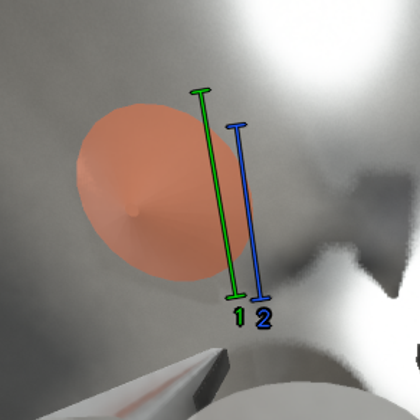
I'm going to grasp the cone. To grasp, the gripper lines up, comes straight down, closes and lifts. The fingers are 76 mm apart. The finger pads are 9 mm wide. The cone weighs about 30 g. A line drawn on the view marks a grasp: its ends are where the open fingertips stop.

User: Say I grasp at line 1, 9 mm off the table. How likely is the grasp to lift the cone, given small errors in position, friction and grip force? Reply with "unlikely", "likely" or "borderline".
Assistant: unlikely
